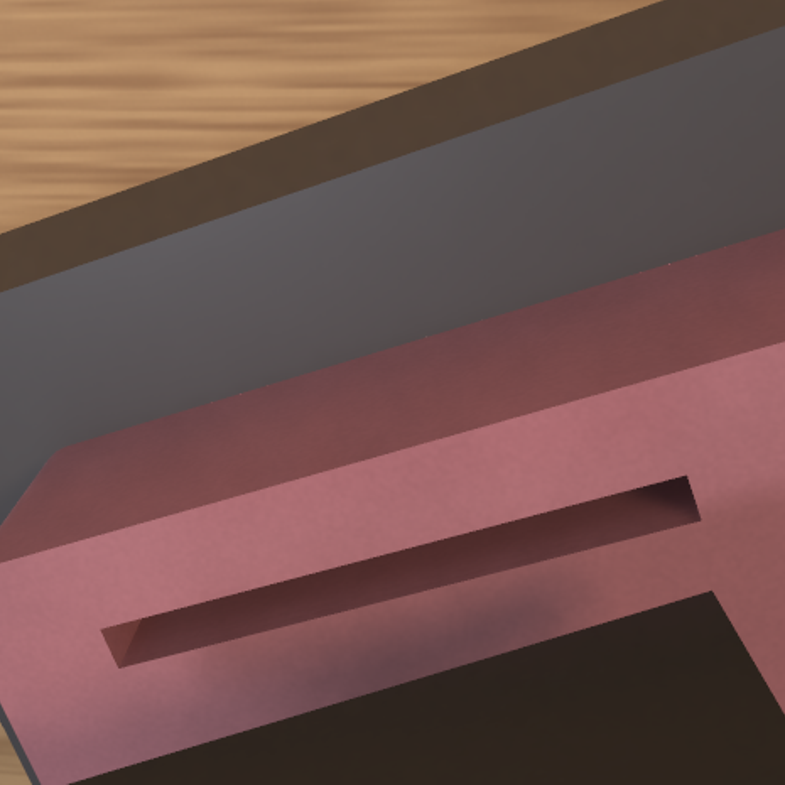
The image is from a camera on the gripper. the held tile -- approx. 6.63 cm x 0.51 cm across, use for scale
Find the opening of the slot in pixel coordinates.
(385, 577)
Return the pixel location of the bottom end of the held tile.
(361, 720)
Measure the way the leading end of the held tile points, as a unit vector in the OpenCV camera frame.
[0.02, -0.29, 0.96]
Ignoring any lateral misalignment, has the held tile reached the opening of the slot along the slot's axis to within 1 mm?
no
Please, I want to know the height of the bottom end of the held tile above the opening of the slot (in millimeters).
25.5
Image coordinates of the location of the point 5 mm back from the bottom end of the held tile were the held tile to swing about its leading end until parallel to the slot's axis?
(355, 755)
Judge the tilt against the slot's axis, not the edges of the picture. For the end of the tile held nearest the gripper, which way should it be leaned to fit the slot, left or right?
left
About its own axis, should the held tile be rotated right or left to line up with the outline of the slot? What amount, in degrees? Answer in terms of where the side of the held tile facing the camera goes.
1° left
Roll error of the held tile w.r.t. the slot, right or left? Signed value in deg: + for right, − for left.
1
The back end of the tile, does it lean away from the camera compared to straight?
No
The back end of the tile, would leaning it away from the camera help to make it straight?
Yes
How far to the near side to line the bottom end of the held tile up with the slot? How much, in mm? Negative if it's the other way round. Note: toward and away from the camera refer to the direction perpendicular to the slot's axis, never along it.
-0.1
